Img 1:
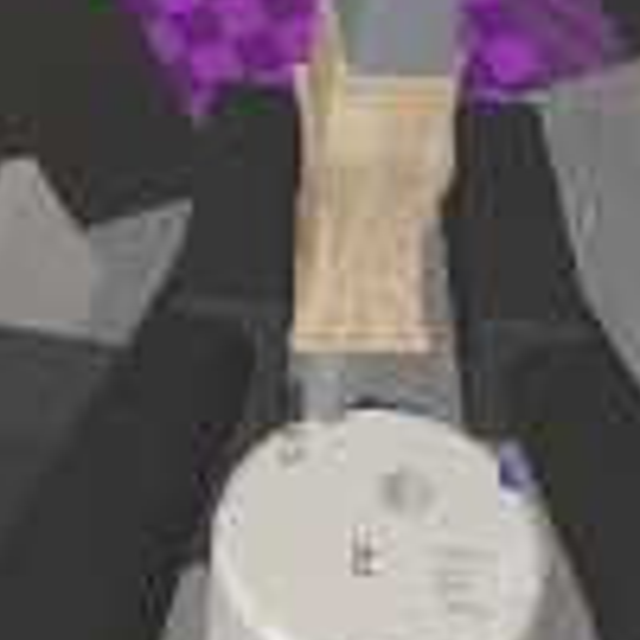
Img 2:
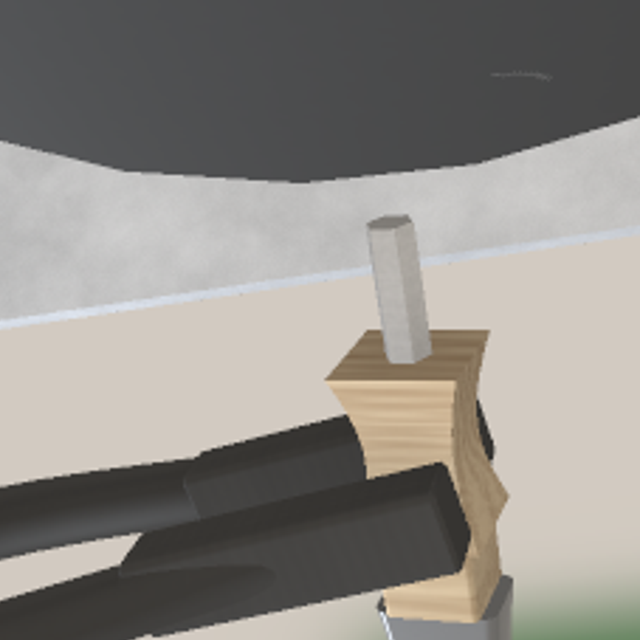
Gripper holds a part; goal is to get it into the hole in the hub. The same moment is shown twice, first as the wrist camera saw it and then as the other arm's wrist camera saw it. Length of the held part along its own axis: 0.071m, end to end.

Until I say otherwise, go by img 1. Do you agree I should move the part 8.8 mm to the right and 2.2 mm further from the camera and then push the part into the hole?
No. Tilt the part's tail end 2° to the left, pivoting on its tip. Roll it 8° clockwise, as seen from its tail end. Then make that move, and slide it straight in.
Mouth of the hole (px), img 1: (406, 490)
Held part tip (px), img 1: (326, 406)
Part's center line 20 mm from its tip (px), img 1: (353, 248)
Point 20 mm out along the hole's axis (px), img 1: (426, 345)
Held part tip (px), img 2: (389, 222)
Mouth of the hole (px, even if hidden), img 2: (403, 76)
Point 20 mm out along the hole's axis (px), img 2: (425, 265)
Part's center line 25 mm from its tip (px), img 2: (422, 442)
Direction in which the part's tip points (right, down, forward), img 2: [-0.14, -0.87, -0.48]
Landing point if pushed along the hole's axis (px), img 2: (372, 94)
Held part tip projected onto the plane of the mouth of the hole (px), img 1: (316, 495)

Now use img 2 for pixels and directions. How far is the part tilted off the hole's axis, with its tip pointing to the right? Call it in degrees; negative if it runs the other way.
-1

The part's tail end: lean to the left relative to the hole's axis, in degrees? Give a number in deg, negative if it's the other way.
-1
